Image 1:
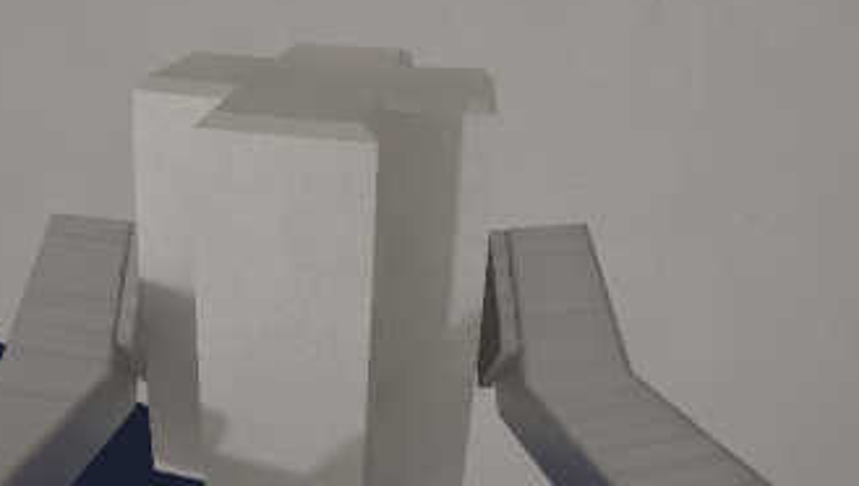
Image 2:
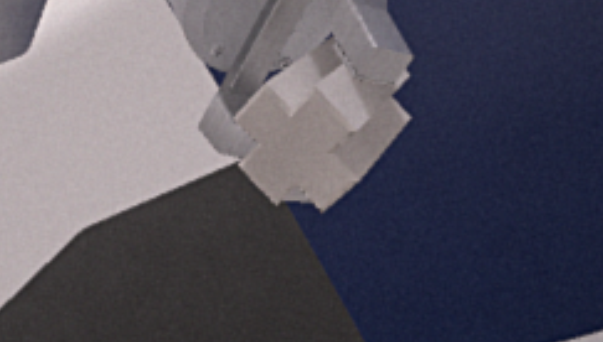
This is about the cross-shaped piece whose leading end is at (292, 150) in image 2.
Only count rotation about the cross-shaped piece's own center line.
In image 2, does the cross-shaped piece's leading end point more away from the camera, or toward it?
Toward
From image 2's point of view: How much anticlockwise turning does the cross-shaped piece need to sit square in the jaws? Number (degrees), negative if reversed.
11
